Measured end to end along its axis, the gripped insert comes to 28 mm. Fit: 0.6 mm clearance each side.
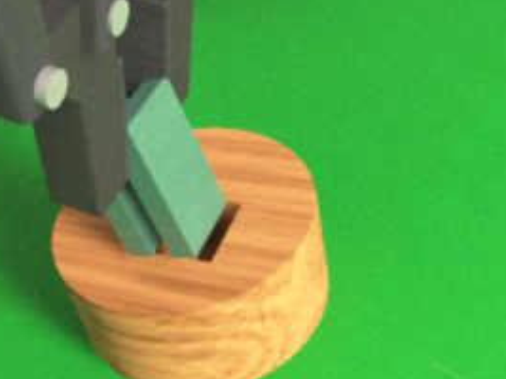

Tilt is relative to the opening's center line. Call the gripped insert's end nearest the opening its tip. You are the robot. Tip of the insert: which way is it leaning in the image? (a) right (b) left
a

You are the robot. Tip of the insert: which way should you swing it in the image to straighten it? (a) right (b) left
b

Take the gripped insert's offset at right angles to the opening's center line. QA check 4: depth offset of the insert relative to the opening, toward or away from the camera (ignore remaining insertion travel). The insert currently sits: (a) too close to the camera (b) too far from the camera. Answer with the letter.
a

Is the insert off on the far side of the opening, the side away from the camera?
No

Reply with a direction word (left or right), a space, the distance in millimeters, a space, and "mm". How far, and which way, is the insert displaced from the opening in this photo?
left 1.9 mm

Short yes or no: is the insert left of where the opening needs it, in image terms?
Yes

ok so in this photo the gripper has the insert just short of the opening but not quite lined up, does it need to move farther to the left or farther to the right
farther to the right

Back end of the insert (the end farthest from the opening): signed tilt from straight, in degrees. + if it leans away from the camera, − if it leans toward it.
7°
